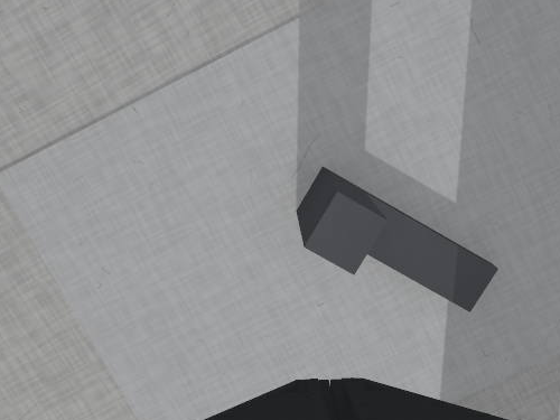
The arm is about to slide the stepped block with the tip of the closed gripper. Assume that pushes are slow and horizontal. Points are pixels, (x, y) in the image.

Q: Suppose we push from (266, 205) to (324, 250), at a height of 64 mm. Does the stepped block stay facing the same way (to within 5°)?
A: No.
